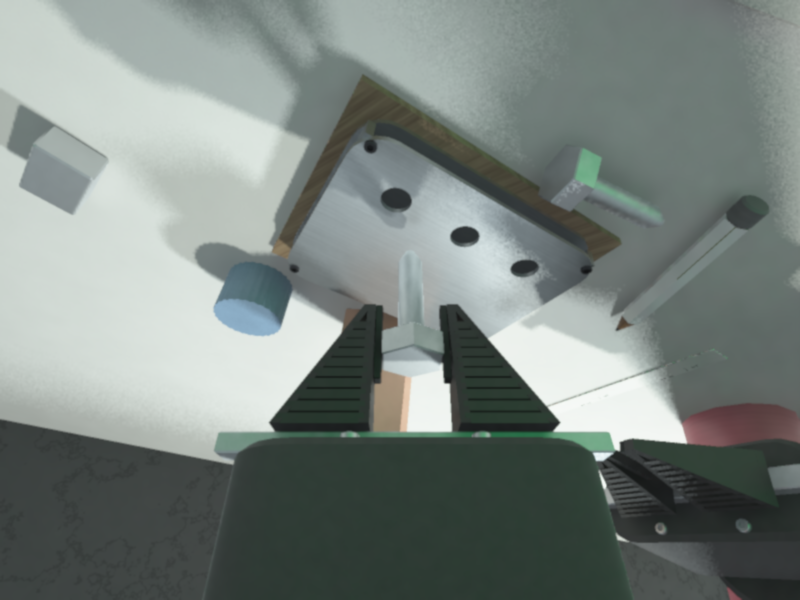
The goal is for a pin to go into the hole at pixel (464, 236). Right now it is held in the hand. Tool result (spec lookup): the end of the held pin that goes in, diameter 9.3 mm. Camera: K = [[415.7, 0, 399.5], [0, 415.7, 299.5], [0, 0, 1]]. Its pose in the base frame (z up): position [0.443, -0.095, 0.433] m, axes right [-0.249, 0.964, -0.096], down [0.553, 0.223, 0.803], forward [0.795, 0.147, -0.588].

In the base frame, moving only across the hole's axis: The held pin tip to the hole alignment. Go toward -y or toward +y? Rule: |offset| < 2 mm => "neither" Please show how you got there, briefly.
Move to the right ≈ 21.7 mm, along [-0.28, 0.96, 0.00]
Move further from the camera ≈ -0.9 mm, along [0.96, 0.28, 0.00]
y: 21.7 × 0.96 + -0.9 × 0.28 = 20.6 mm
Final answer: +y
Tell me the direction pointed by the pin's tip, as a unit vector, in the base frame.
[0.03, -0.09, -1.00]
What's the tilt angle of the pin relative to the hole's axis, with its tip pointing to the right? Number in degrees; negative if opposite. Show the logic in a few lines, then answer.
Tip at x=409, y=253
30 mm back along its center line: x=411, y=315
If it were straight, that would be at x=403, y=315
The difference has a component of 8.0 px to the right
At about 2.78 px/mm, that's 8.0 / 2.78 = 2.9 mm
Its tail end leans asin(2.9 / 30) = 6° that way, so its tip points to the left
Final answer: -6
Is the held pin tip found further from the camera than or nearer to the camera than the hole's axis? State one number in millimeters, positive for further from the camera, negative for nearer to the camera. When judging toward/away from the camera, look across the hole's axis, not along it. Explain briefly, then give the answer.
Tip at x=409, y=253, hole at x=464, y=236
Gap along the axis ≈ 9.8 mm
Pushed straight in, it lands at x=411, y=236
Its miss has a component of 1.6 px further from the camera
Scale that way ≈ 1.74 px/mm
Offset = 1.6 / 1.74 = 0.9 mm
Final answer: 0.9
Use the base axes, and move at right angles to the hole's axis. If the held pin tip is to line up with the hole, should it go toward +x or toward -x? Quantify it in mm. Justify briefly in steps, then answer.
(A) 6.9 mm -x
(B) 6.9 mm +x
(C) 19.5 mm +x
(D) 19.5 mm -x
Move to the right ≈ 21.7 mm, along [-0.28, 0.96, 0.00]
Move further from the camera ≈ -0.9 mm, along [0.96, 0.28, 0.00]
x: 21.7 × -0.28 + -0.9 × 0.96 = -6.9 mm
Final answer: A
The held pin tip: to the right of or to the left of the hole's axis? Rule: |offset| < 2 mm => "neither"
left
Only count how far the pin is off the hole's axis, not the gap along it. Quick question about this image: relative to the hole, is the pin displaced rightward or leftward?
It's displaced leftward.
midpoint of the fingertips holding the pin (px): x=411, y=307
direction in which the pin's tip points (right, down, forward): [0.00, -0.80, 0.59]
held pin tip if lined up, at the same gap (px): x=464, y=254
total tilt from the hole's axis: 5°
